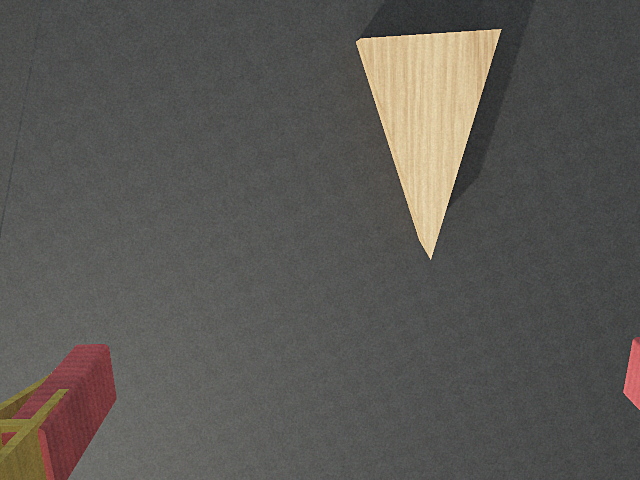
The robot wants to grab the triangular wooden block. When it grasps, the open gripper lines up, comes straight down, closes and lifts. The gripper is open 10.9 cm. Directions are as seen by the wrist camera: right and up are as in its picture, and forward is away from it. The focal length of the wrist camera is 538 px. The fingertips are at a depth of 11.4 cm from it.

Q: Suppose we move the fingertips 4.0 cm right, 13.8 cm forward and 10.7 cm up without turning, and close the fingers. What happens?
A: It's held firmly, and lifts cleanly.

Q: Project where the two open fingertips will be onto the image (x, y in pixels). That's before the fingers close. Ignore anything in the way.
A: (312, 71) and (545, 67)

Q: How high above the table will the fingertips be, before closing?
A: 0.7 cm

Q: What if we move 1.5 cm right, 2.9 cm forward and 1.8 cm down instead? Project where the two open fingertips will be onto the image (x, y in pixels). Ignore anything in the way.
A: (211, 411) and (619, 405)

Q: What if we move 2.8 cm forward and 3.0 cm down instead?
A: (154, 460) and (565, 455)

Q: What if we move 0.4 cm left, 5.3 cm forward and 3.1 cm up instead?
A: (167, 231) and (517, 226)

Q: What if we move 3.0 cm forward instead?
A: (157, 344) and (562, 339)

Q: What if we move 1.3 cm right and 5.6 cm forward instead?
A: (222, 328) and (566, 324)
